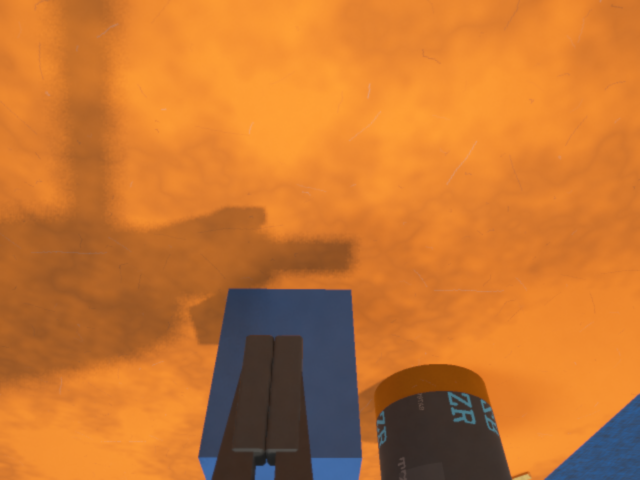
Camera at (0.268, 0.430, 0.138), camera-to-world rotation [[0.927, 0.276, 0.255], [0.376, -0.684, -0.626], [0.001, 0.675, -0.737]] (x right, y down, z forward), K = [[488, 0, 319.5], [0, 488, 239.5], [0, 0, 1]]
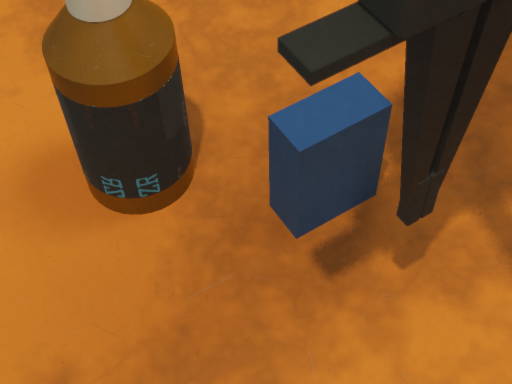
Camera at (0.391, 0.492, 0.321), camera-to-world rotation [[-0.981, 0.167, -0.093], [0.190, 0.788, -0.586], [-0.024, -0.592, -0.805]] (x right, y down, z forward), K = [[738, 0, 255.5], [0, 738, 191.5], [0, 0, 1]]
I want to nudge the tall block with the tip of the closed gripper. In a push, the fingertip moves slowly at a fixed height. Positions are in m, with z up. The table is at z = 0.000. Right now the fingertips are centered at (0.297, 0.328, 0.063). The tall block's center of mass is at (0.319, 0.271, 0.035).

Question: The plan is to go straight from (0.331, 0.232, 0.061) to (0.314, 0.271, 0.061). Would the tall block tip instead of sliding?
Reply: Yes
